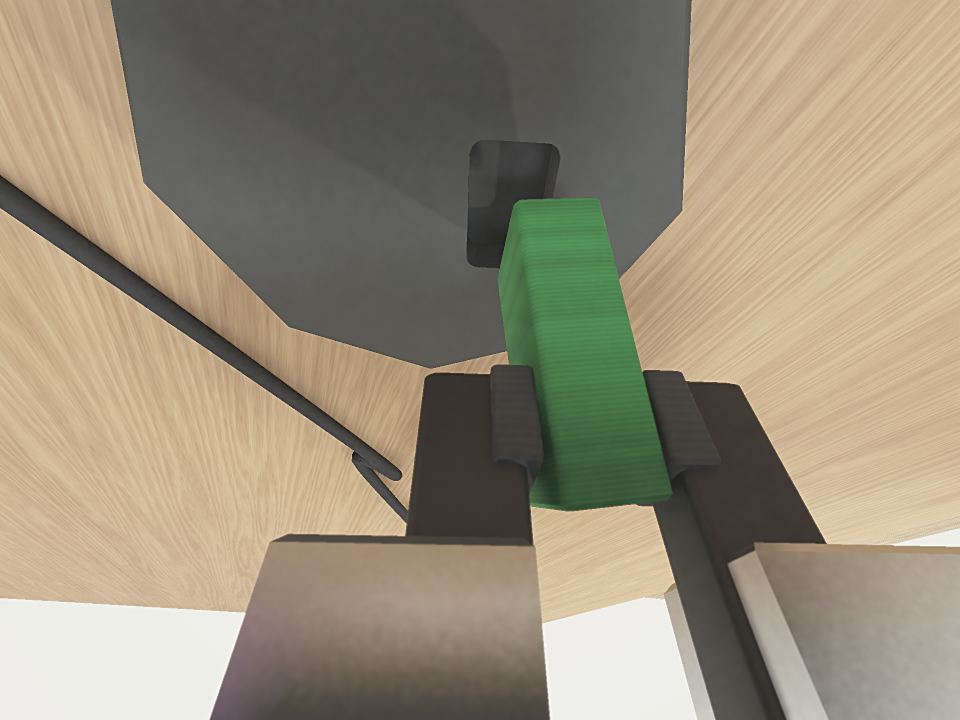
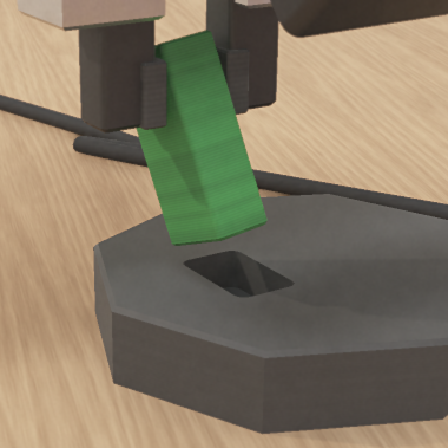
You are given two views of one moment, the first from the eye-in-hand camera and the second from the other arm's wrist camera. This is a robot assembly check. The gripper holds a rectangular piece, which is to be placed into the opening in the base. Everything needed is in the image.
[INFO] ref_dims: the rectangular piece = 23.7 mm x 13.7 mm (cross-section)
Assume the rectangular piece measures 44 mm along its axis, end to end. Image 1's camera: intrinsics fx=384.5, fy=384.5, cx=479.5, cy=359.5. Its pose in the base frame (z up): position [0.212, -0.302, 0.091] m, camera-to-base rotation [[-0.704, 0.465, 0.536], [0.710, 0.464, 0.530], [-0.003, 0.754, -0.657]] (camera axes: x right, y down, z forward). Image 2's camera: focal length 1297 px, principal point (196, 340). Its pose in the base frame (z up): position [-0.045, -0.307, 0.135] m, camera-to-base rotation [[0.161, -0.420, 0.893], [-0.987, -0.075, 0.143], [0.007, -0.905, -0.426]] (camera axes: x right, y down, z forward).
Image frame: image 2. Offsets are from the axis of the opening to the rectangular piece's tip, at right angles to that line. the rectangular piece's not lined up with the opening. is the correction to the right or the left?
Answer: to the right

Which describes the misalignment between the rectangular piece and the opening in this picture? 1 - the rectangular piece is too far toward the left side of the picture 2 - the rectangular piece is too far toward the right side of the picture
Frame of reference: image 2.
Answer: 1

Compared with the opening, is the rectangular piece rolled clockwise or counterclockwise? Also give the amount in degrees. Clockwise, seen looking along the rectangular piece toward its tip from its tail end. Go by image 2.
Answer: 0.0°

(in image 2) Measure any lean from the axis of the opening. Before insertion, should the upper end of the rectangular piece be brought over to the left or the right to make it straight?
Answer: right

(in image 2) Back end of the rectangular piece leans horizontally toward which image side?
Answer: Left

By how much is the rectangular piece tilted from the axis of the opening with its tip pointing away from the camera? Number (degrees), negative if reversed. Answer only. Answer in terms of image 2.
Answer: -14.3

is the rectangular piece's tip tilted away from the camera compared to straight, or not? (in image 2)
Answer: no

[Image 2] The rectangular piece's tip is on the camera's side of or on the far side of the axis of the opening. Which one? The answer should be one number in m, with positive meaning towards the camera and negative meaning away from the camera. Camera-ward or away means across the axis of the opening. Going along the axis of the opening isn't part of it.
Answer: 0.003

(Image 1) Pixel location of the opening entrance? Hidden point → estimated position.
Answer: (508, 213)

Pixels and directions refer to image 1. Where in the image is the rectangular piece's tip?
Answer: (541, 243)

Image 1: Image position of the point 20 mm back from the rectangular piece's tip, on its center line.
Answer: (559, 345)

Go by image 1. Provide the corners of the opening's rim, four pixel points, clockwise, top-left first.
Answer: (469, 138), (563, 144), (538, 270), (465, 266)

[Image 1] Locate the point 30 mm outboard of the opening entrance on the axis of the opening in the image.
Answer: (518, 315)

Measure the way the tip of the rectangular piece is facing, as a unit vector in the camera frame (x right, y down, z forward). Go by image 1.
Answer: [-0.10, -0.94, 0.32]

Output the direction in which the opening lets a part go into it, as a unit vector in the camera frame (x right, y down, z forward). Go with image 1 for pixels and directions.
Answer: [0.00, -0.75, 0.66]

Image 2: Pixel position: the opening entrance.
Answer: (237, 273)

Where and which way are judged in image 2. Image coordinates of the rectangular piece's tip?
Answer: (219, 235)

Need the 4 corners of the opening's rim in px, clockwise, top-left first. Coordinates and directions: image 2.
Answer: (178, 262), (235, 249), (298, 284), (240, 299)

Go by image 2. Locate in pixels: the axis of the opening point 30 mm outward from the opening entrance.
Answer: (240, 149)

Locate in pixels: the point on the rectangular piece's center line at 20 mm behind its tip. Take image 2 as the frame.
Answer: (193, 151)

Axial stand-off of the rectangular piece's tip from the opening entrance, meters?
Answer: 0.010 m

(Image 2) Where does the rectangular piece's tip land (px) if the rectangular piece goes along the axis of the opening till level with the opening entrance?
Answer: (218, 277)

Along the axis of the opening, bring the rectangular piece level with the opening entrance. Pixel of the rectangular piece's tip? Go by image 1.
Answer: (535, 213)
